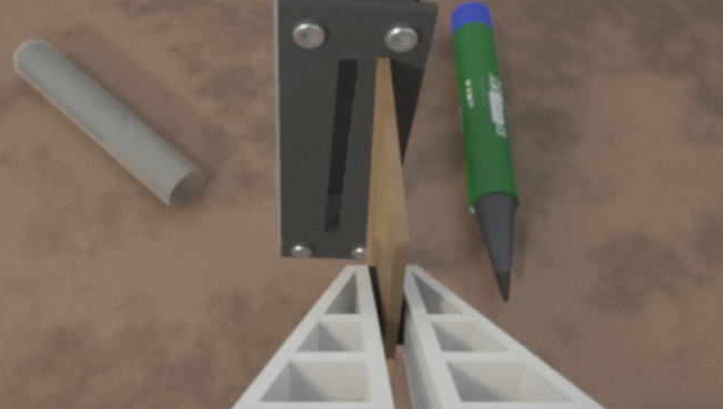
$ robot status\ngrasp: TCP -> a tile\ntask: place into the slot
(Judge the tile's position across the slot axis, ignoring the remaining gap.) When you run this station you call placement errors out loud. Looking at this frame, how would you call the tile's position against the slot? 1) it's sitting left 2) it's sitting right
2
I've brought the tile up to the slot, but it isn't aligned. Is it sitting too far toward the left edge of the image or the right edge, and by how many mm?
The right edge, 8 mm
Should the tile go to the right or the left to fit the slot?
It should go to the left.
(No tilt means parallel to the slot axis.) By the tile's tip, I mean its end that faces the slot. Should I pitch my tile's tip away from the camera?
No.
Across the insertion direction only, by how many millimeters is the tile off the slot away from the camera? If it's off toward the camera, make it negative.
-2 mm
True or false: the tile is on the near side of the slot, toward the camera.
True
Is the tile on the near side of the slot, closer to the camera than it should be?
Yes
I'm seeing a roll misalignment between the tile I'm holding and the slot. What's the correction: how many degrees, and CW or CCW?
3° CW
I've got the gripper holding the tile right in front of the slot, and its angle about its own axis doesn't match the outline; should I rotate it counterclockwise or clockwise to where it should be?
Rotate it 3° clockwise.
